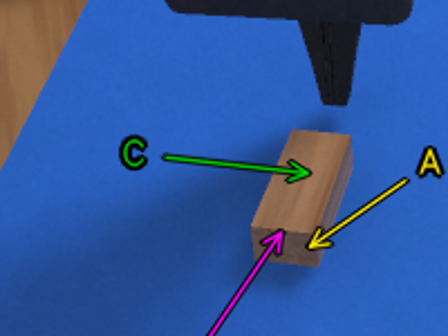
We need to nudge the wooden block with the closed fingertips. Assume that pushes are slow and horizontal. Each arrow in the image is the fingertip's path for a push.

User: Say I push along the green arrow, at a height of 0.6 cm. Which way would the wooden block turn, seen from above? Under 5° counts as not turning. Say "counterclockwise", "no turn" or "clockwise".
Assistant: clockwise
